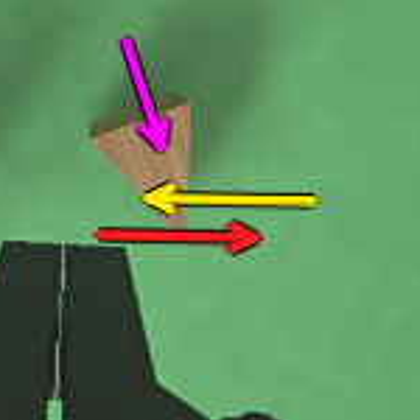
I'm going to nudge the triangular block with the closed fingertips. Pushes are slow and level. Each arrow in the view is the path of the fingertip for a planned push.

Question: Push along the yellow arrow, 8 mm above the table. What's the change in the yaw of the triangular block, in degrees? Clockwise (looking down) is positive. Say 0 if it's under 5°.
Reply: 52
